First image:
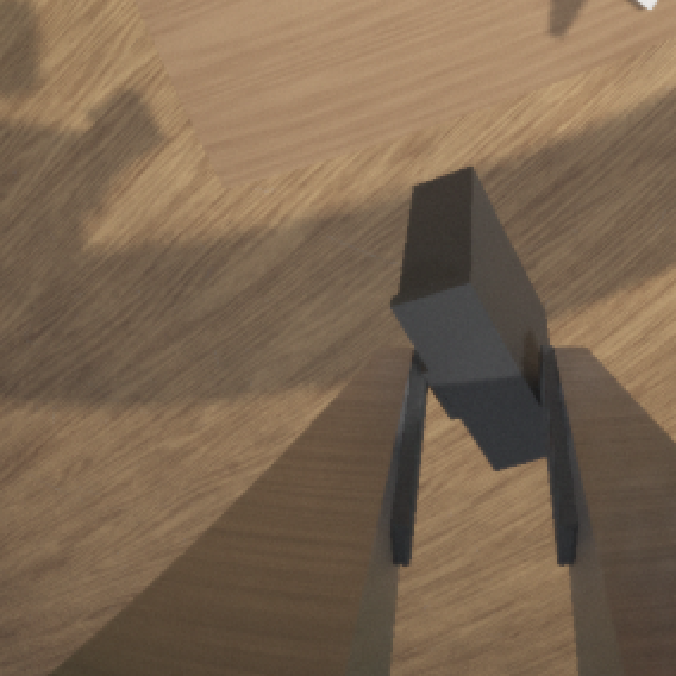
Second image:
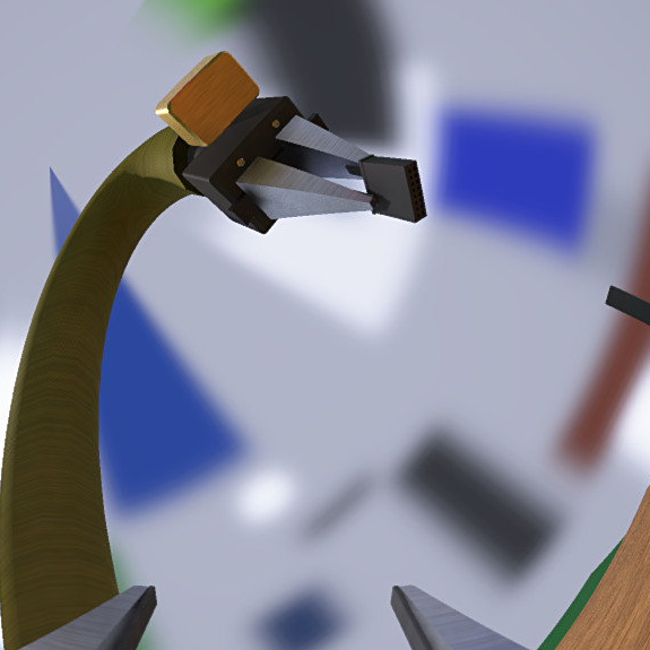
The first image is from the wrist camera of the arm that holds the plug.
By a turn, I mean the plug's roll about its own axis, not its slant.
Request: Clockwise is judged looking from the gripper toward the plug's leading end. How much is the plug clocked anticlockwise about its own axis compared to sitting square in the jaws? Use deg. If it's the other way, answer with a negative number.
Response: 22.7
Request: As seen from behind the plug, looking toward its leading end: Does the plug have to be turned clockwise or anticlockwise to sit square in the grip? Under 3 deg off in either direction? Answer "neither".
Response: Clockwise
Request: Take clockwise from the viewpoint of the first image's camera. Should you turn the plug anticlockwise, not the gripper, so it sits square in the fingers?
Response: No
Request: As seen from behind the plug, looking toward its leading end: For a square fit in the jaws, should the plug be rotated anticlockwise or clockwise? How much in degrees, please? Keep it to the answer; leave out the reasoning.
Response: 22.7 deg clockwise
